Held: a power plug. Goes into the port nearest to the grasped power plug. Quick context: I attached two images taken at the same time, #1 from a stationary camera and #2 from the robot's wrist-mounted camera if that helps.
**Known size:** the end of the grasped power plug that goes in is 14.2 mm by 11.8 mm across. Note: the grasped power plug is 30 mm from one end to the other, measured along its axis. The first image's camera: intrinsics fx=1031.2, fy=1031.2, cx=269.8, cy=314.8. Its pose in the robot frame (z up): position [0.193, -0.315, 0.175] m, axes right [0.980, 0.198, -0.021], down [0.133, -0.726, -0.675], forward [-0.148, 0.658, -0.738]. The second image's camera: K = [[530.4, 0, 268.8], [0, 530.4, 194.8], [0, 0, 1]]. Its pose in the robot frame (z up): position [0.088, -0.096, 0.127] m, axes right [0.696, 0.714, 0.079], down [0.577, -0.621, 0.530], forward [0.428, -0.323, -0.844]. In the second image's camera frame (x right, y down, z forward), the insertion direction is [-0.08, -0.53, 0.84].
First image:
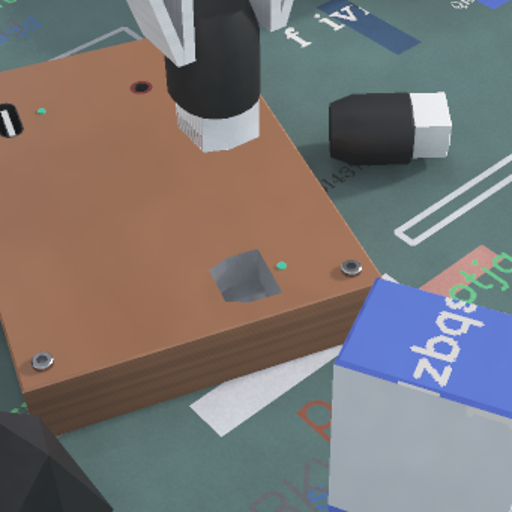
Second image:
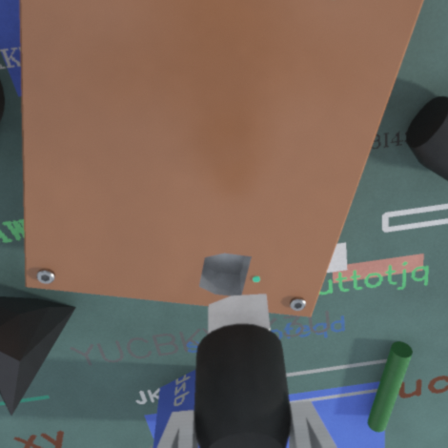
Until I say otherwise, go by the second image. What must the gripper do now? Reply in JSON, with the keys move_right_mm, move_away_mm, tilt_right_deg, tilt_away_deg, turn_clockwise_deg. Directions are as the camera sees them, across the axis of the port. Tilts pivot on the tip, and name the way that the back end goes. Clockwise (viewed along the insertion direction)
{"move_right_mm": -3.1, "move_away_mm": 13.3, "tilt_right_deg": 0, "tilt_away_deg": -2, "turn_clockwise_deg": 13}
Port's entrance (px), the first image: (243, 277)
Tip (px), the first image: (215, 129)
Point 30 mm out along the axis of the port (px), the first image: (237, 169)
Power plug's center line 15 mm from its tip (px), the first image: (212, 67)
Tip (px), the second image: (238, 319)
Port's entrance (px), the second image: (224, 274)
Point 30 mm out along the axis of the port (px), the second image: (225, 363)
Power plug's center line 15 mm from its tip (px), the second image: (241, 379)
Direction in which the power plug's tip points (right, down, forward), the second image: [-0.08, -0.56, 0.83]
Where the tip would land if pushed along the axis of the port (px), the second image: (234, 234)
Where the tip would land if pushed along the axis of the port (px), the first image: (223, 237)
